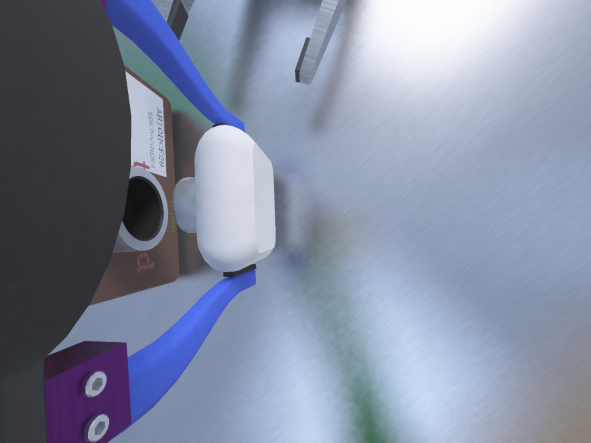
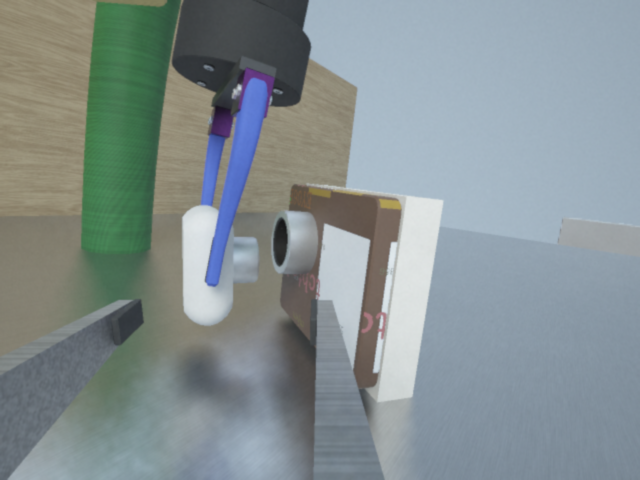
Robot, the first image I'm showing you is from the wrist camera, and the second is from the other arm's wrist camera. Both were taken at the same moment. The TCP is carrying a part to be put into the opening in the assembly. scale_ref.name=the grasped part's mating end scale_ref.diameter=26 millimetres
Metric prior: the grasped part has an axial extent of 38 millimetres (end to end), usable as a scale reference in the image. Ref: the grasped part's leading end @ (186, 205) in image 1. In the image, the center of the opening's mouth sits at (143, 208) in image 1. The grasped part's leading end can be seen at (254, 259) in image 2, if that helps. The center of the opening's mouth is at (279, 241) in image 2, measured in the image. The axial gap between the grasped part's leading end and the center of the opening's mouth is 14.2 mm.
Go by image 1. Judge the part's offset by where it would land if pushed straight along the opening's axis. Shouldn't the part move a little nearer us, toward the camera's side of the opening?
Yes
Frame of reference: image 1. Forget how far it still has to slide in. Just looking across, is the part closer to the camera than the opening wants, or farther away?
farther away
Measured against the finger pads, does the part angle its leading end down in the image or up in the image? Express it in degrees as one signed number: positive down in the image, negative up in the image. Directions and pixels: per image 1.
-2.3
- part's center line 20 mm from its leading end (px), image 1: (227, 203)
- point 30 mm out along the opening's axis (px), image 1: (207, 202)
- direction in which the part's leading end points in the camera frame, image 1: [-0.99, 0.04, 0.10]
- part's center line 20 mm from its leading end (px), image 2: (218, 260)
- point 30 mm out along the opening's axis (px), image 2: (227, 239)
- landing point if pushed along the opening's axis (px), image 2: (278, 260)
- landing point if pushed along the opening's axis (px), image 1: (158, 208)
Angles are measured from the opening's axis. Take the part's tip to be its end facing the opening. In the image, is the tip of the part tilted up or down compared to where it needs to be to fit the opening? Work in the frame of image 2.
up
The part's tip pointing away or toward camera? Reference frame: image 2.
toward
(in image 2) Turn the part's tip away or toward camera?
away
